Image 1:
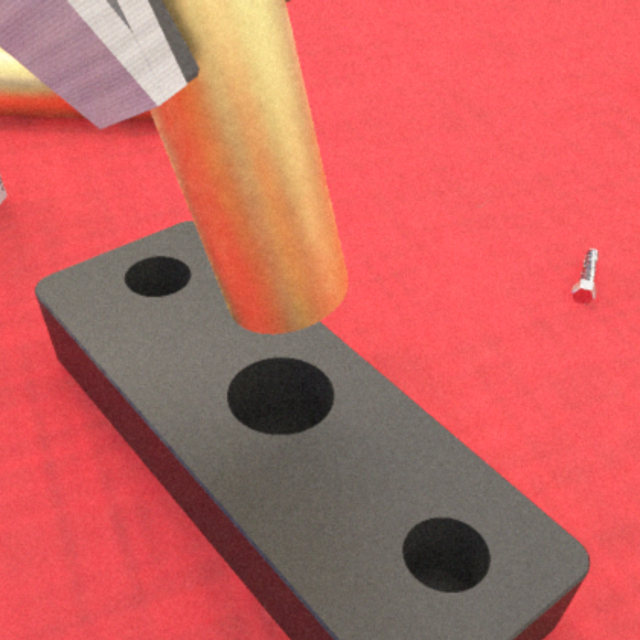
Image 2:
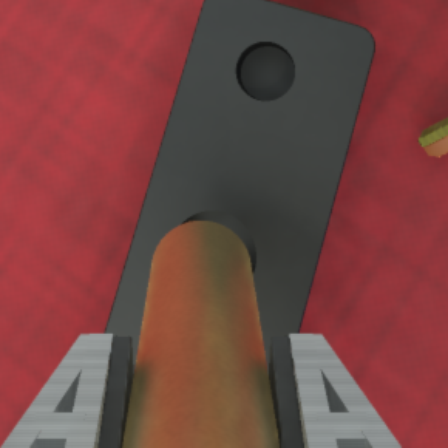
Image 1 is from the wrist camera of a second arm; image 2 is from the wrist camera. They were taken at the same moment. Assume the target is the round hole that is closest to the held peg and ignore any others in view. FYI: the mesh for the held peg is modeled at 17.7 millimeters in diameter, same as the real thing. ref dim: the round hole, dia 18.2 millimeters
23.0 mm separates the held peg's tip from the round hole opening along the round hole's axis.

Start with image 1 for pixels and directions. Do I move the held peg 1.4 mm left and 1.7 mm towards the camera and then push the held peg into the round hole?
No. That move goes the wrong way. Tilt the held peg's back end 13 degrees right, pivoting on its tip. Shift the held peg 1.4 mm left and 1.7 mm away from the camera. Then push it straight in.
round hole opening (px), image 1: (280, 394)
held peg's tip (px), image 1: (288, 292)
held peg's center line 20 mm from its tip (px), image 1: (248, 163)
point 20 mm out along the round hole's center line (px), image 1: (278, 300)
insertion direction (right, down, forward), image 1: [-0.04, 0.63, 0.78]
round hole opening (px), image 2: (212, 255)
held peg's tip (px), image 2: (201, 269)
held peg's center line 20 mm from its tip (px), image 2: (201, 327)
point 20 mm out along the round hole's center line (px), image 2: (200, 278)
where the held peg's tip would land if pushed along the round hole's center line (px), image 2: (215, 244)
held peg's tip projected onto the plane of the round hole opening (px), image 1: (289, 401)
